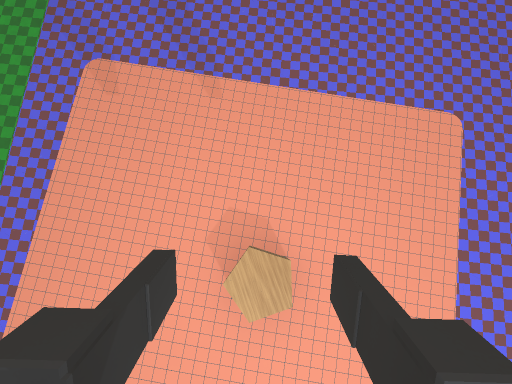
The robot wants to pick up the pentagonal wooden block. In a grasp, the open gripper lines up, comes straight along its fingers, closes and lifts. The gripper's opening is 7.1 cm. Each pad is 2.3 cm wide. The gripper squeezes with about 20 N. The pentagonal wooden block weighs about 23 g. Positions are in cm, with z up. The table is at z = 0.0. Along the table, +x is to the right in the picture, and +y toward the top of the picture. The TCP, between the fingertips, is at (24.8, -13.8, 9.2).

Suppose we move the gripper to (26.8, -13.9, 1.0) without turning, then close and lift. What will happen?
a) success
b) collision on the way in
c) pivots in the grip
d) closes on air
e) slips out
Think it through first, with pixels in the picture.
Open fingertips: (235, 255) and (325, 258)
Their height above the table: 1.0 cm
Way in: a finger hits the pentagonal wooden block at (231, 278).
Answer: b
